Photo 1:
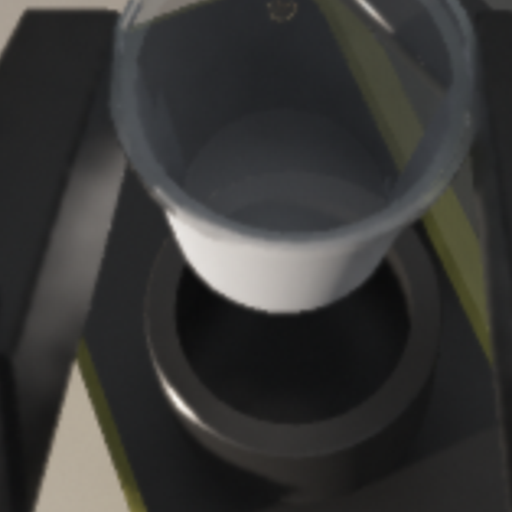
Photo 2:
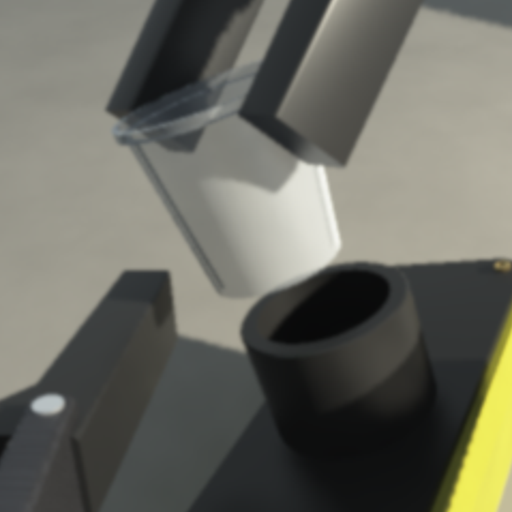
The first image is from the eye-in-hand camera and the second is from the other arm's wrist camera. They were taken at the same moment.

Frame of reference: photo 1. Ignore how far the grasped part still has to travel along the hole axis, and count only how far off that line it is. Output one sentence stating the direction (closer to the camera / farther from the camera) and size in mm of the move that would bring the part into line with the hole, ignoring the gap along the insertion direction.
Move it 7.6 mm closer to the camera.
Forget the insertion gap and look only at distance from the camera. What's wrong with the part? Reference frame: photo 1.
Too far from the camera.
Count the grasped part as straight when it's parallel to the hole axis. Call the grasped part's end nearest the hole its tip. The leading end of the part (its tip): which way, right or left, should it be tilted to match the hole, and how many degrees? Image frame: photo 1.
Right, 3.7°
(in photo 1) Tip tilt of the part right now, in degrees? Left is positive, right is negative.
+3.7°
